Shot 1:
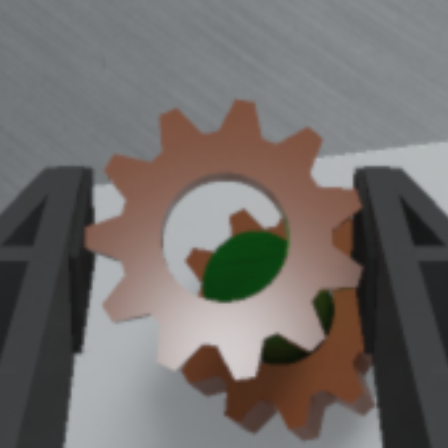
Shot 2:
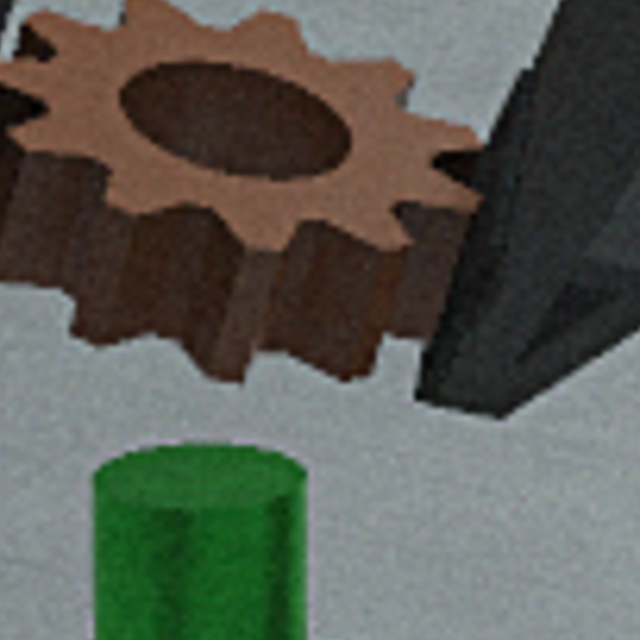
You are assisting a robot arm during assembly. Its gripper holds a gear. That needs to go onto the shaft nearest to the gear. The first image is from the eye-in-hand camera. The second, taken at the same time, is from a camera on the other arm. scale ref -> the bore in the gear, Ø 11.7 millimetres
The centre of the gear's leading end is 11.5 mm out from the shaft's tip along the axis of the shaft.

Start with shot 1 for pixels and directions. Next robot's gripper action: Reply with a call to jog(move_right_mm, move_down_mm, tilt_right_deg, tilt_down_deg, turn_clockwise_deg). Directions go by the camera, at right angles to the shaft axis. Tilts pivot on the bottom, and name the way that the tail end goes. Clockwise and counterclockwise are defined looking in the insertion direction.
jog(-0.1, 0.8, -14, -12, 0)
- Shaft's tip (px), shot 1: x=253, y=281
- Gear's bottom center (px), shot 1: x=225, y=242
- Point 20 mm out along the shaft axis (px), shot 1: x=200, y=225
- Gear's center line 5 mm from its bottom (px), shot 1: x=225, y=239
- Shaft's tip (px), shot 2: x=198, y=475
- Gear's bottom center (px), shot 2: x=198, y=251
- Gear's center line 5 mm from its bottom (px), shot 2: x=223, y=164
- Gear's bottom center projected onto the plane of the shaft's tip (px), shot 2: x=199, y=471
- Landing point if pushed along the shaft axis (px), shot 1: x=253, y=274
